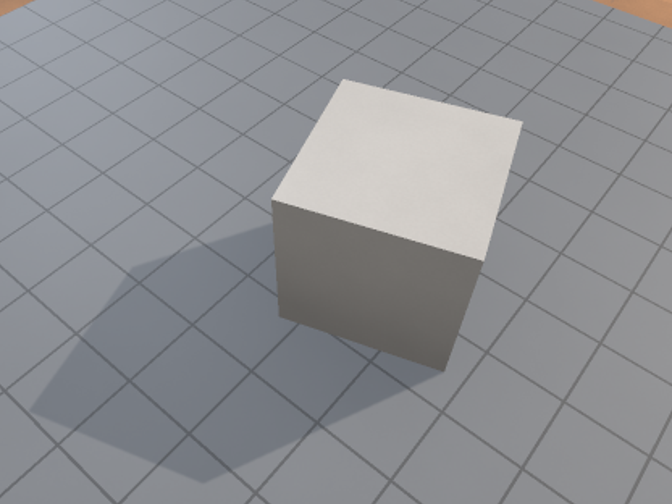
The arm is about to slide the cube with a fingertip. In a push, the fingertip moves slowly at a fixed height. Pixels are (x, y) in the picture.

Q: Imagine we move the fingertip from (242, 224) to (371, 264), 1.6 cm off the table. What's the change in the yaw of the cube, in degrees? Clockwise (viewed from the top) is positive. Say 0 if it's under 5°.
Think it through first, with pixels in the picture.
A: In the picture, it goes mostly right.
The center of mass is at (393, 225). Projected to the push's height, it's at (389, 247).
The push's line passes below the center of mass.
Pushing right, below the center of mass, turns it counterclockwise.
Answer: -36
